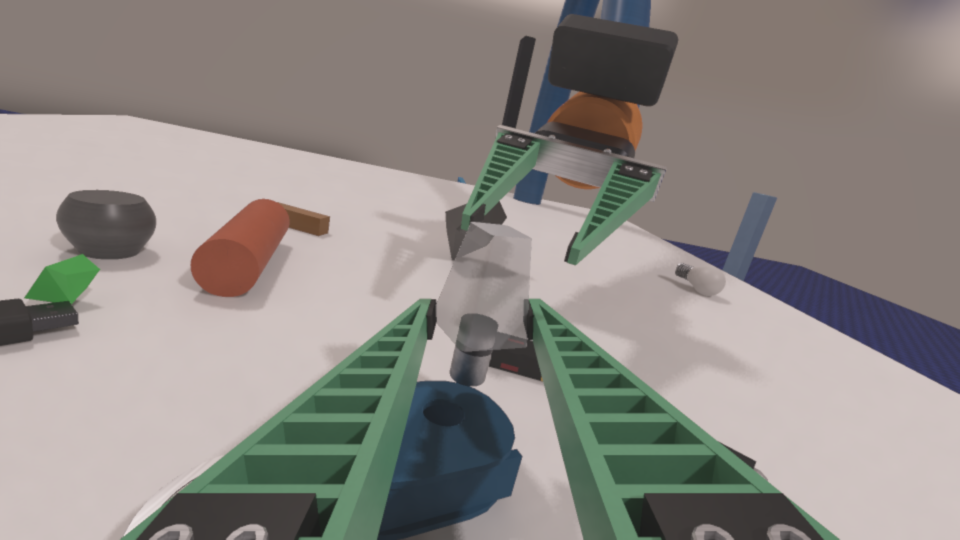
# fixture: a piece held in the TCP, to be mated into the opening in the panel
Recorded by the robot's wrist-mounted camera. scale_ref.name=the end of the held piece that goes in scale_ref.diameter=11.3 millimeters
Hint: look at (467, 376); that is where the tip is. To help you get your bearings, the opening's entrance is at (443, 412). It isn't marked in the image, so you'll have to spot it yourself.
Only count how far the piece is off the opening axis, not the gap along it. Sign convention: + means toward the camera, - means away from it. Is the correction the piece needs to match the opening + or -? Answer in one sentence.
The correction is +.
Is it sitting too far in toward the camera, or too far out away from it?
Too far out away from it
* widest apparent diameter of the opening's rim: 42 px
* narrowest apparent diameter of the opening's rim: 25 px
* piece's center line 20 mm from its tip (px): (480, 317)
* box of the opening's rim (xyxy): [422, 399, 464, 425]
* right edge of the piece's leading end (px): (484, 380)
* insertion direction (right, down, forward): [-0.21, 0.93, 0.29]
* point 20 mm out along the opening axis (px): (457, 351)
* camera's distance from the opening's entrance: 13.7 cm
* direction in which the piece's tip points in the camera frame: [-0.21, 0.93, 0.29]
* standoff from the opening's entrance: 7.0 mm
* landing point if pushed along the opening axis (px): (462, 396)
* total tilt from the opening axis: 0°
